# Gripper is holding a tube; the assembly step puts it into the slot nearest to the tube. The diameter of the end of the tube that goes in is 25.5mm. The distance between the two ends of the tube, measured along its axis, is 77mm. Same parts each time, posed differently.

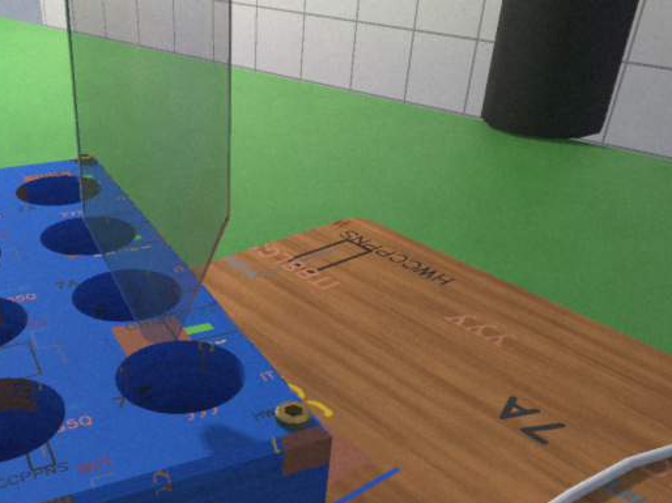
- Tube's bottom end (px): (161, 336)
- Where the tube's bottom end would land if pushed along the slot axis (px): (164, 386)
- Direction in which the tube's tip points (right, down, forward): [-0.01, 0.89, 0.46]

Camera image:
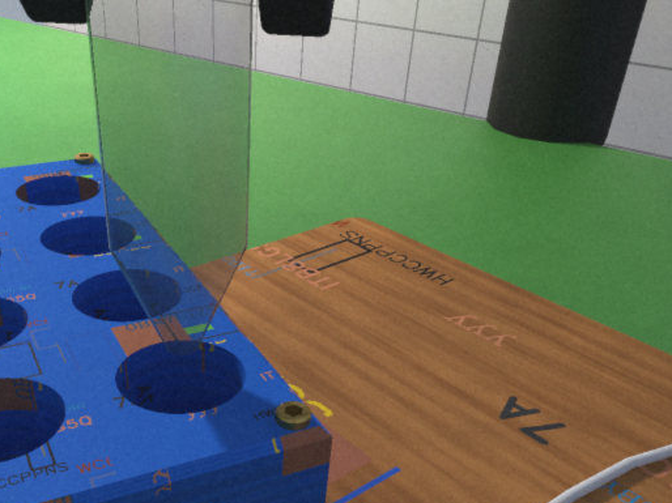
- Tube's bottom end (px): (182, 347)
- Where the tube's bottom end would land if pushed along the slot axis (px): (183, 365)
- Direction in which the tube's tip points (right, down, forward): [-0.01, 0.81, 0.59]

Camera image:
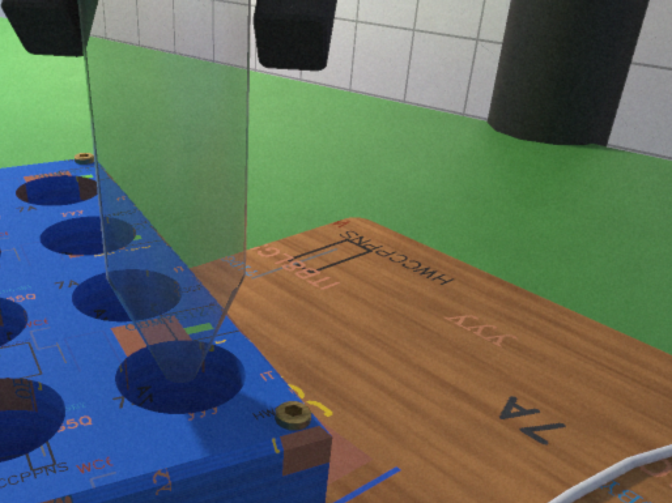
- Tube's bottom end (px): (180, 373)
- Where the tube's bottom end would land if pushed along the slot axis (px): (180, 374)
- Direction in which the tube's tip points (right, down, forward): [-0.01, 0.81, 0.59]

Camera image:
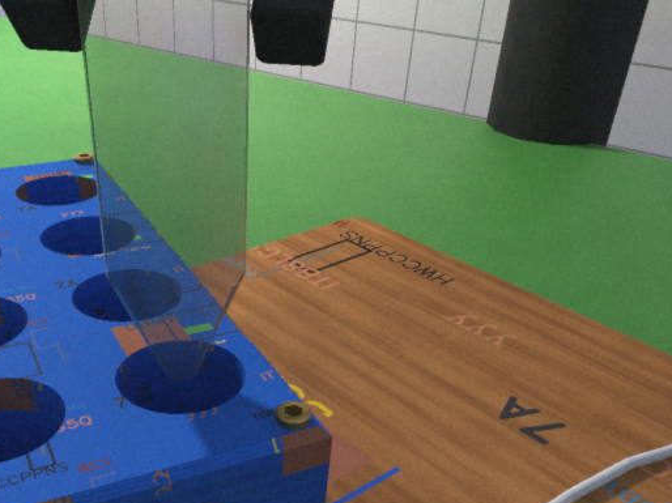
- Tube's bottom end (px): (180, 371)
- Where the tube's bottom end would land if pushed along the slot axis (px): (181, 375)
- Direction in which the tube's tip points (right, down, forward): [-0.01, 0.81, 0.59]

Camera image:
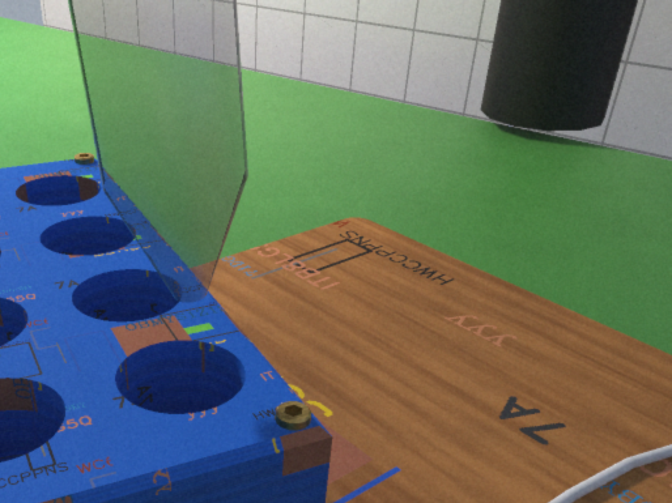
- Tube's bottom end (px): (190, 294)
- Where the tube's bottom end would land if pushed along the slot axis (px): (192, 363)
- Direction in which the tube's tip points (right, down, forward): [0.08, 0.81, 0.59]

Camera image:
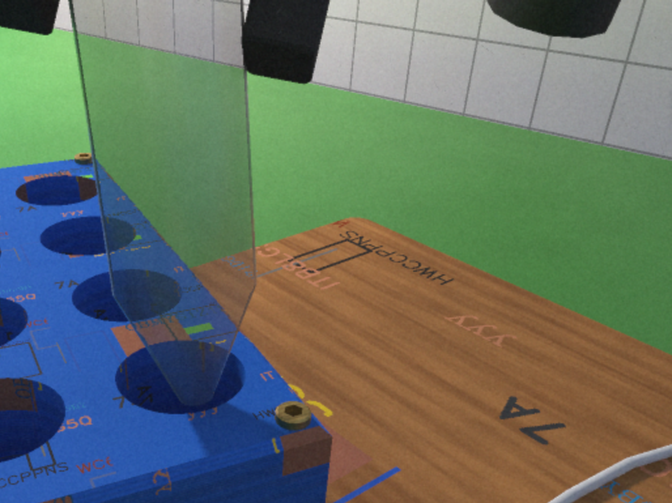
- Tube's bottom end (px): (195, 397)
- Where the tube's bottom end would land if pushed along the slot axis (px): (196, 399)
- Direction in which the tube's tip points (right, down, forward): [0.06, 0.87, 0.49]

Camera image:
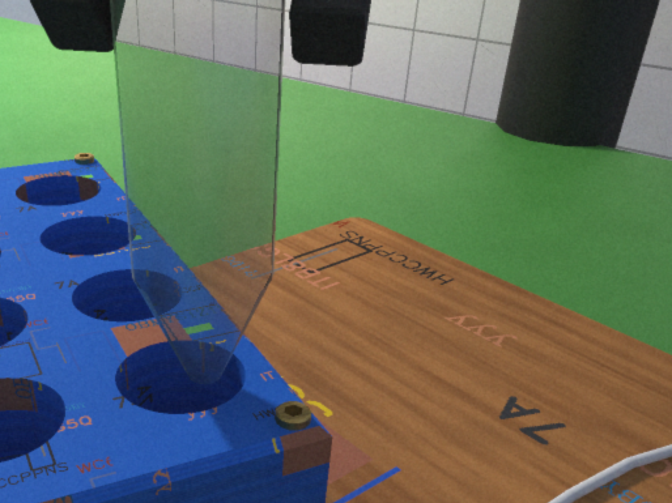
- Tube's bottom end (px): (204, 375)
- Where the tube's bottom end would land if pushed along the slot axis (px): (204, 380)
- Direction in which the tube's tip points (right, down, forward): [-0.01, 0.81, 0.59]

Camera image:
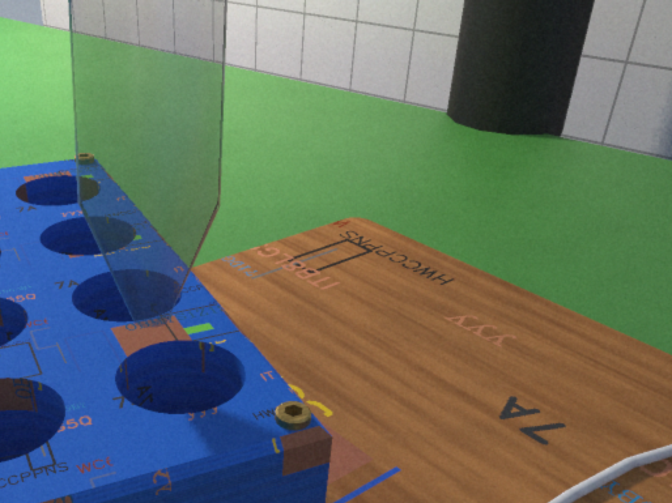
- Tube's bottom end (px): (150, 321)
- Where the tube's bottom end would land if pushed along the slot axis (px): (153, 370)
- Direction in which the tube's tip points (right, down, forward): [-0.05, 0.90, 0.44]
